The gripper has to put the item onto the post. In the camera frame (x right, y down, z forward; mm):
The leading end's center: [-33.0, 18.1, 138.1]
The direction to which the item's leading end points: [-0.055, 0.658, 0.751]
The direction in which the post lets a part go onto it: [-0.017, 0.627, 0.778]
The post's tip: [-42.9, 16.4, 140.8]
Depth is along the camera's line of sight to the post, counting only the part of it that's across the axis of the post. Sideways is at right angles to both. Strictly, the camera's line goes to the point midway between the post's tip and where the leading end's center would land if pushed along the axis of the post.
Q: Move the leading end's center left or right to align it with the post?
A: left
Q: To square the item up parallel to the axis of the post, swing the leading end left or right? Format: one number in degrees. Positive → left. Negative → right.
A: -3
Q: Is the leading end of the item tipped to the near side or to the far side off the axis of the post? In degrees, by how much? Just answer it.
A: 1° to the near side
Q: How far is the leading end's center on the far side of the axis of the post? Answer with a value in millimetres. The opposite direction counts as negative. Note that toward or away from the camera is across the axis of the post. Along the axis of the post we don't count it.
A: -7.0
